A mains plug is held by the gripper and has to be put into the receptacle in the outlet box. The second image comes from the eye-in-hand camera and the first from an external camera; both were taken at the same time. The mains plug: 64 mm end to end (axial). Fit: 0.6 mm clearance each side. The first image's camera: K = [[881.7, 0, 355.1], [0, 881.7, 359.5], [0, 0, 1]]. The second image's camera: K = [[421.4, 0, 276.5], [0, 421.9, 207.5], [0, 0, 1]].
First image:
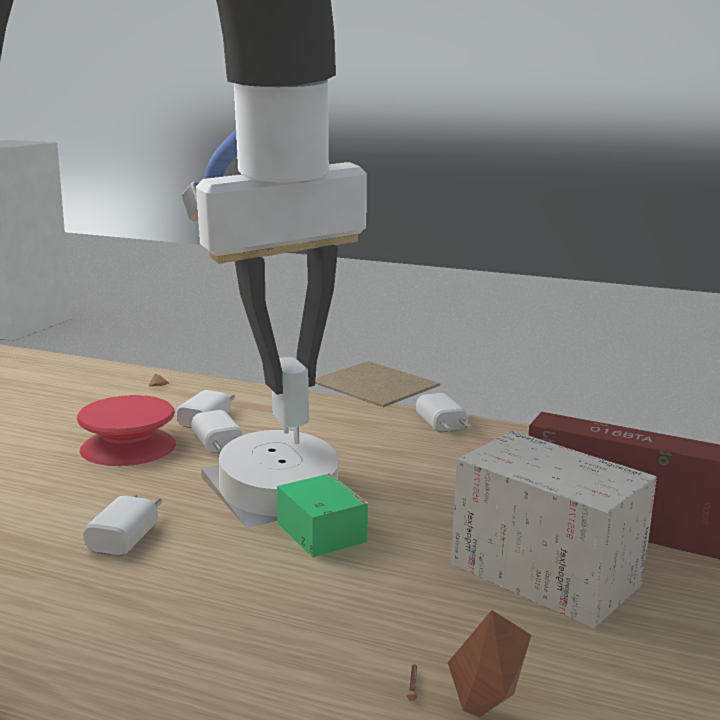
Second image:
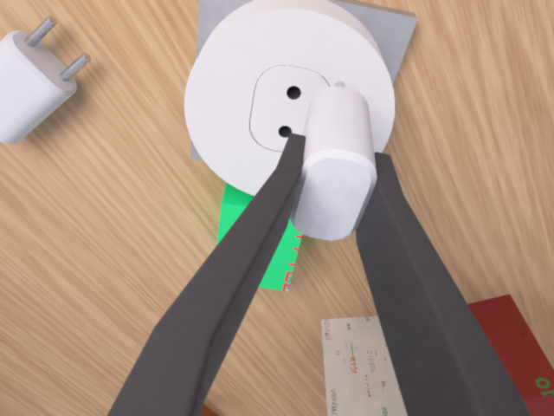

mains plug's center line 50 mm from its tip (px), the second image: (331, 175)

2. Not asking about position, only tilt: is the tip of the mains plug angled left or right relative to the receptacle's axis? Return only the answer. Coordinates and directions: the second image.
right
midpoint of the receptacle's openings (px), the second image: (289, 112)

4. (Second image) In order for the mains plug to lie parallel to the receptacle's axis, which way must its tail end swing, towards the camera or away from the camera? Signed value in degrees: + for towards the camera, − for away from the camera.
-1.1
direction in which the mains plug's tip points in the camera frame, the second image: [0.12, -0.62, 0.77]
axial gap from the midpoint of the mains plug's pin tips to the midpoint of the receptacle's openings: 7 mm
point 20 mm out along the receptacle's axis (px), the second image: (287, 136)

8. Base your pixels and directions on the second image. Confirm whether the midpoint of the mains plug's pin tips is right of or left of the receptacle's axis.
right

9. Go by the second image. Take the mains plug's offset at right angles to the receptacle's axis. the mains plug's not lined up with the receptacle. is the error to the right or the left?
to the right
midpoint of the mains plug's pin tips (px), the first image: (291, 438)
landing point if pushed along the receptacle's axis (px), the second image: (332, 99)

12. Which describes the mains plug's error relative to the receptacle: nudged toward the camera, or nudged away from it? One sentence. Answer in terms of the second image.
It's nudged toward the camera.

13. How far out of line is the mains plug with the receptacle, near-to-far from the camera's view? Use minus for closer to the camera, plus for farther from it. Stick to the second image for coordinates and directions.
-5 mm
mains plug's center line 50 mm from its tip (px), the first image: (289, 381)
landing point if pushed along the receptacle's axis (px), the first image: (291, 446)
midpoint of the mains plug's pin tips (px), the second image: (333, 107)
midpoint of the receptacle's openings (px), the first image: (277, 455)
